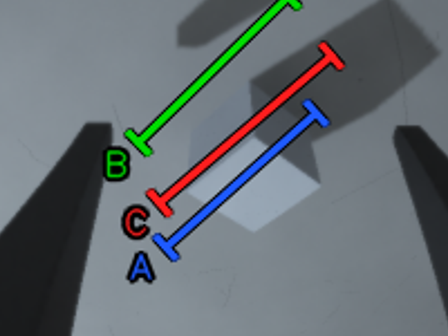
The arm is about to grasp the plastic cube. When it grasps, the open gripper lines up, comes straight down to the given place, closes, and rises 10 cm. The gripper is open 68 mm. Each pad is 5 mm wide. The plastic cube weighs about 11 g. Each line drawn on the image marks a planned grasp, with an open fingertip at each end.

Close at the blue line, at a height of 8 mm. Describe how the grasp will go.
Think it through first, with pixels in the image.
Open fingertips: (165, 247) and (316, 113)
Way in: clear.
The fingers overlap it by 15 mm from their tips.
Width at the pads: 23 mm
Once gripped, the pads press on it head-on.
Weight: about 11 g
Center of mass: (251, 157), 6 mm horizontally from the middle of where it's gripped
The pads can hold that.
Answer: It's held firmly, and lifts cleanly.
